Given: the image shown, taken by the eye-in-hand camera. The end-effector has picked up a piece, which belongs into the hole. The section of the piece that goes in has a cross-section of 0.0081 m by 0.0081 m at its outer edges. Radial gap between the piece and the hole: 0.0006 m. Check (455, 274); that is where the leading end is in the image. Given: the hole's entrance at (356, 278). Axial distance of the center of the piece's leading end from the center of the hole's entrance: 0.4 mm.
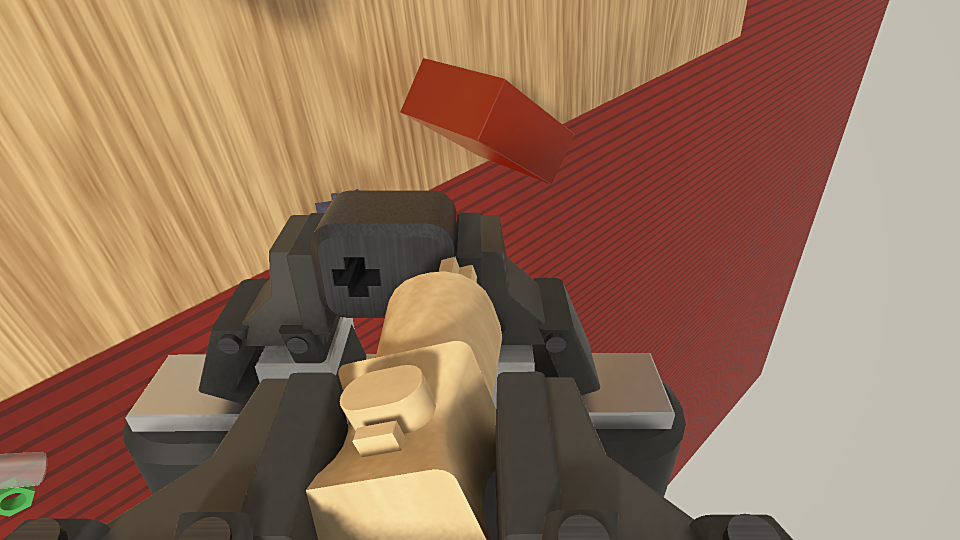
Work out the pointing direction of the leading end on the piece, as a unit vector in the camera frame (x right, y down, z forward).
[0.06, -0.51, 0.86]
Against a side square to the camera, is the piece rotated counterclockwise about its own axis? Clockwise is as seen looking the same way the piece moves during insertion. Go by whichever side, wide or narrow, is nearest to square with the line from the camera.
yes
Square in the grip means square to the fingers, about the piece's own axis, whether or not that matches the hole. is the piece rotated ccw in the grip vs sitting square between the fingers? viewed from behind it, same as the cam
yes
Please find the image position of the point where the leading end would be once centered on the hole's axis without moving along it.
(355, 279)
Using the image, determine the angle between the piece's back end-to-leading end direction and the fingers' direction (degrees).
7°
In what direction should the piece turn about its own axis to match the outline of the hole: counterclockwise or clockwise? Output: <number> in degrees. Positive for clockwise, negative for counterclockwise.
18
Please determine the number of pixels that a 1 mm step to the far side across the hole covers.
4.2
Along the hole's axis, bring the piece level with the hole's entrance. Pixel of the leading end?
(455, 273)
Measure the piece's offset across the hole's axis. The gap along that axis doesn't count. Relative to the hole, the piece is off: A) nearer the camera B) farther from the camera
A
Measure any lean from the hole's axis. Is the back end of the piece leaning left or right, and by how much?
Left, 4°
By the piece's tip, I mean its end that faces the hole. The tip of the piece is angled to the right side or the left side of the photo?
It is angled to the right side.
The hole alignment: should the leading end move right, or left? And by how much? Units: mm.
left, 18.8 mm
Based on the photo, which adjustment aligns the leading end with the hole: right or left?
left
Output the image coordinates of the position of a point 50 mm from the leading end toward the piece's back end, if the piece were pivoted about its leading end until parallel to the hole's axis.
(441, 497)
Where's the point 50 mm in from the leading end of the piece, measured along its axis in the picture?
(411, 496)
